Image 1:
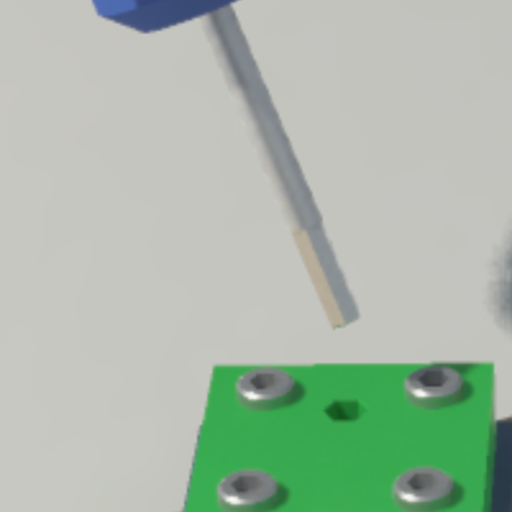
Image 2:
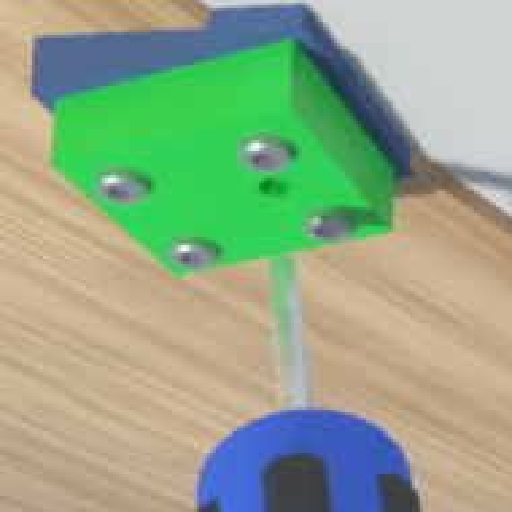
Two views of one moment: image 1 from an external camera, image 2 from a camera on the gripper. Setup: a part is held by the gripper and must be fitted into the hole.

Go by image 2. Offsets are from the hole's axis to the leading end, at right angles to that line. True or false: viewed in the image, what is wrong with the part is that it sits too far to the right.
True

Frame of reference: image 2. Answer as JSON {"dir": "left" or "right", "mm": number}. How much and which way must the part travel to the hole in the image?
{"dir": "left", "mm": 0.9}

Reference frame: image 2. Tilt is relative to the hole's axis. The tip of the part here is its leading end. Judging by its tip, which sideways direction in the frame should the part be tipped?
Right

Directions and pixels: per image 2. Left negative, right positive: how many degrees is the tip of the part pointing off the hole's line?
-4.7°

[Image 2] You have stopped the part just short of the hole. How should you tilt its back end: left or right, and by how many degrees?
Left, 4.7°

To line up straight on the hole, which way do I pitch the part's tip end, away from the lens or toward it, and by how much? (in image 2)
Toward the lens, 27.3°
